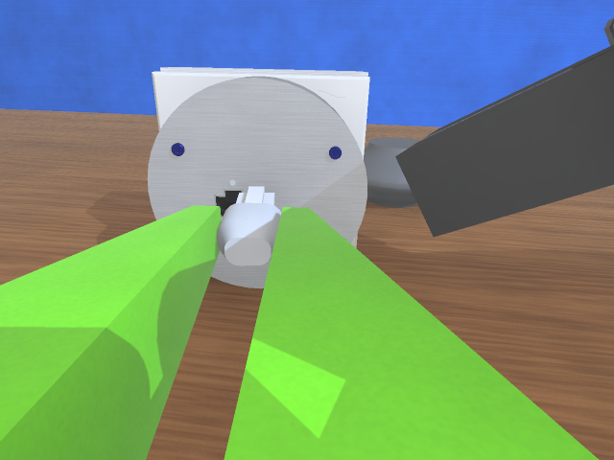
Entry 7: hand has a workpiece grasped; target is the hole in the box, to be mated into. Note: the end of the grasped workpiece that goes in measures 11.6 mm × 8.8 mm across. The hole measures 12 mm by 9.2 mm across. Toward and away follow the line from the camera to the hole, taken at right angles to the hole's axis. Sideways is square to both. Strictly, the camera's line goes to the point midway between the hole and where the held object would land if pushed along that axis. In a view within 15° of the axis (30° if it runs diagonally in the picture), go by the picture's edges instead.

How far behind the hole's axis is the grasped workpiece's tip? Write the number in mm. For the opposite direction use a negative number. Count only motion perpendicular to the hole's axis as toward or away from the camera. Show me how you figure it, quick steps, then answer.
Tip at [257, 201], hole at [234, 206]
Gap along the axis ≈ 2.0 mm
Pushed straight in, it lands at [258, 199]
Its miss has a component of 16.1 px toward the viewer
Scale that way ≈ 2.75 px/mm
Offset = 16.1 / 2.75 = 5.9 mm
So: -5.9
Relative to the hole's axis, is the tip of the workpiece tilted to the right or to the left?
left
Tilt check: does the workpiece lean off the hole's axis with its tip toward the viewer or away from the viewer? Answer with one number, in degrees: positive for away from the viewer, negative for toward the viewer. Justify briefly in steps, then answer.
Tip at [257, 201]
30 mm back along its center line: [249, 245]
If it were straight, that would be at [244, 238]
The difference has a component of 5.3 px away from the viewer
At about 3.41 px/mm, that's 5.3 / 3.41 = 1.6 mm
Its rear end leans asin(1.6 / 30) = 3° that way, so its tip points toward the viewer
So: -3
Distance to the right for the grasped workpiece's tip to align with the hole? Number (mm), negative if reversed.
-6.5
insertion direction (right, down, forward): [0.00, -0.39, 0.92]
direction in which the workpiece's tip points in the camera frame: [-0.04, -0.46, 0.89]
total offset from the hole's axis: 8.7 mm
